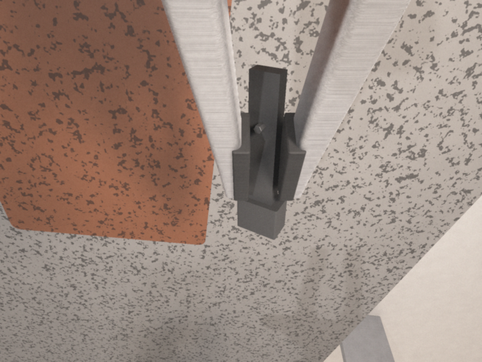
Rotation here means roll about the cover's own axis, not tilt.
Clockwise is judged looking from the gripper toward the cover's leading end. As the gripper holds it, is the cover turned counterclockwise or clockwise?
clockwise
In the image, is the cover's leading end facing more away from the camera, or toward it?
away
